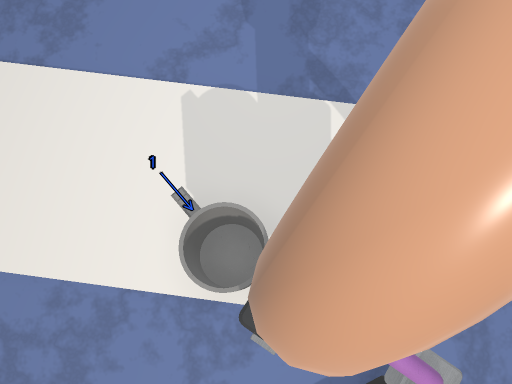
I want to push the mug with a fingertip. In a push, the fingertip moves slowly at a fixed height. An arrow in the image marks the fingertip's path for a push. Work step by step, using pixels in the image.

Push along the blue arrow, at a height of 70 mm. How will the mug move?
Center of mass: (224, 246)
Path: (161, 173) to (192, 209)
The line of the push goes through the center of mass.
That leaves almost no lever to turn it.
Answer: It slides along with almost no turn.
